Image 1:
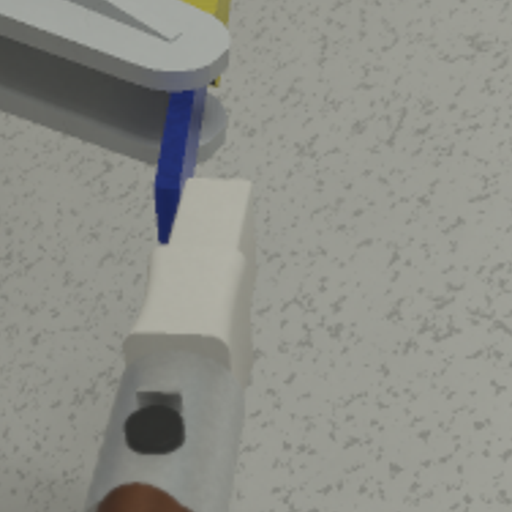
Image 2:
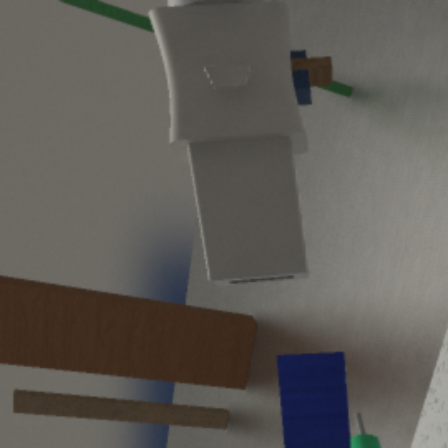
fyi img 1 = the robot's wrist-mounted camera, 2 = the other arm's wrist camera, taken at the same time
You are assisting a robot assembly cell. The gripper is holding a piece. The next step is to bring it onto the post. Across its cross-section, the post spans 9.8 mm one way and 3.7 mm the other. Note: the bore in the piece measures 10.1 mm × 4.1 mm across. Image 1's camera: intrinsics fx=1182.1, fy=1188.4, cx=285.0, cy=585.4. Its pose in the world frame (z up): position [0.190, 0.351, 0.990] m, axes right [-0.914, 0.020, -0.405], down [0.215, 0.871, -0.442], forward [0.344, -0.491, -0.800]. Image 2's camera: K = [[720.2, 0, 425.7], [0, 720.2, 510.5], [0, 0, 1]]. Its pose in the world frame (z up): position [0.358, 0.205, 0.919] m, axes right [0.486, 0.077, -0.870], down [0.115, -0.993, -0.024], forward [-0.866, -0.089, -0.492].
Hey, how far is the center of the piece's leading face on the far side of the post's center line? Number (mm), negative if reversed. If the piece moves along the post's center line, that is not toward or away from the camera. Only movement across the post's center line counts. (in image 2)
9.8
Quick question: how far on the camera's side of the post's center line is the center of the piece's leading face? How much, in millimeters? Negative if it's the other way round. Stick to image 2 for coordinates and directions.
-9.8
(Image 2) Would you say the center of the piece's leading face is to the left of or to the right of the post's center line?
left
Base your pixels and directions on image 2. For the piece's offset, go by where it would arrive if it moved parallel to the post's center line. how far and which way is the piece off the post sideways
6.5 mm left
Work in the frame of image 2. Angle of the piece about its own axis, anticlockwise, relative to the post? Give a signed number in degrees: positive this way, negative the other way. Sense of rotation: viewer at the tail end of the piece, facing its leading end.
2
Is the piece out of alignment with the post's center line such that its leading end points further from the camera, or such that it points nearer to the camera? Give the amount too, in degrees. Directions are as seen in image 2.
further, 3°
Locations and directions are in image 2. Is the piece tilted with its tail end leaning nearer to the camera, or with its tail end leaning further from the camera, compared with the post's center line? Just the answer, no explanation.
nearer
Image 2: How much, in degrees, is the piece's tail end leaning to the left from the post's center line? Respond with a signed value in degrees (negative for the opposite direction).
3
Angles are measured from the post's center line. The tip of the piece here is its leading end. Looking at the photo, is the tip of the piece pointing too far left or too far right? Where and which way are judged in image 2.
It's pointing too far right.
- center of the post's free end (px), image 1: (168, 217)
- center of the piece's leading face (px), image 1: (222, 227)
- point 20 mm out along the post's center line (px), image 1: (154, 306)
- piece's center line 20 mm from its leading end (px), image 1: (201, 318)
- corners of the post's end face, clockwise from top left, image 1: (153, 188), (179, 188), (183, 245), (158, 244)
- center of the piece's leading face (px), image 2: (261, 279)
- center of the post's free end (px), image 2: (311, 354)
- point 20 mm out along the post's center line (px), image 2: (300, 211)
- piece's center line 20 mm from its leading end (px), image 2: (241, 141)
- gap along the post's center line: 12.3 mm
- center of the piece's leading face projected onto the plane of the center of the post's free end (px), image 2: (268, 359)
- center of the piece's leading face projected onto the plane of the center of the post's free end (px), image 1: (228, 174)
